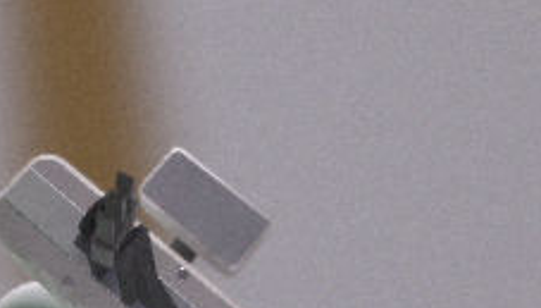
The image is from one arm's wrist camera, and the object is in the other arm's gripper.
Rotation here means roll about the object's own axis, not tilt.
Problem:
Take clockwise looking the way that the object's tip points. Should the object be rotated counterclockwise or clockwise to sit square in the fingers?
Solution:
counterclockwise
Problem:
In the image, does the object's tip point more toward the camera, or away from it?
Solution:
toward
